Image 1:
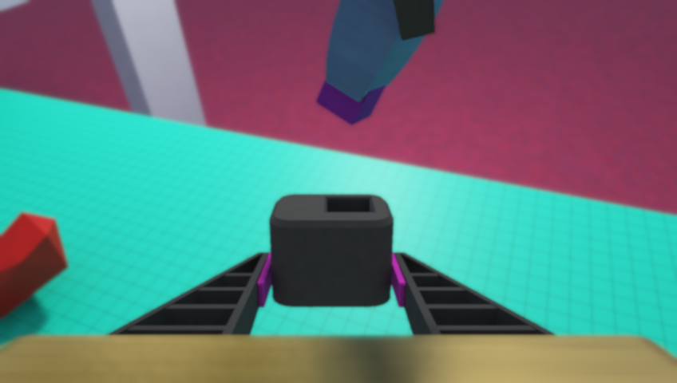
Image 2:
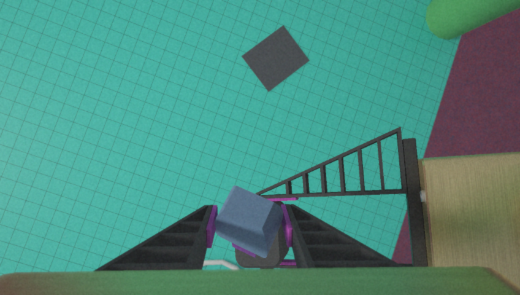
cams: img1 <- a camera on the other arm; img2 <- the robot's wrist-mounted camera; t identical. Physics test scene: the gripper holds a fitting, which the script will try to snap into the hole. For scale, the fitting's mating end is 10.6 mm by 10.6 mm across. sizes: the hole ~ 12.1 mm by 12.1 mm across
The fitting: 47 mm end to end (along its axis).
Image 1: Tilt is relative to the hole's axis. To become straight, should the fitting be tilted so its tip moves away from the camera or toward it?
It should be tilted so its tip moves toward the camera.
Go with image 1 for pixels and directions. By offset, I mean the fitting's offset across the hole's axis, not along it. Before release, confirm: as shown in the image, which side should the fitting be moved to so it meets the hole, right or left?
Right
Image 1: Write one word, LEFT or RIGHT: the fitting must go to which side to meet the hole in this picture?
RIGHT
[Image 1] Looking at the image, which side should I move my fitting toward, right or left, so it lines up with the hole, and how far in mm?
Right, 2 mm
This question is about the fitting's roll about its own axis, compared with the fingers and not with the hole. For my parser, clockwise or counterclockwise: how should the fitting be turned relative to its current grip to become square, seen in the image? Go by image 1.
counterclockwise
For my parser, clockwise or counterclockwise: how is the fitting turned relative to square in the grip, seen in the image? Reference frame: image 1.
clockwise
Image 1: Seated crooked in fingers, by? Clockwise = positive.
+26°
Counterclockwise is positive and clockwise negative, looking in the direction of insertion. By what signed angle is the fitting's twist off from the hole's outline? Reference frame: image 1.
-26°
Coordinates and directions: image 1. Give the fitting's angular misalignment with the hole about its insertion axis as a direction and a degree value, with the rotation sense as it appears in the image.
clockwise 26 deg
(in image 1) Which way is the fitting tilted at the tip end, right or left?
Left
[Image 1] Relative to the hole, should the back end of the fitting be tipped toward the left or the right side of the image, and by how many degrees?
Toward the left side, 24 degrees
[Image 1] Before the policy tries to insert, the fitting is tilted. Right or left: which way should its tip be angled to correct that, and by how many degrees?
Right, 24 degrees
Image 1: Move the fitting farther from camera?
Yes
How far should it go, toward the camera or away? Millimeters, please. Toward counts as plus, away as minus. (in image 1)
-5 mm
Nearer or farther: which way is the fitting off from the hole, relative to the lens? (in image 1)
Nearer
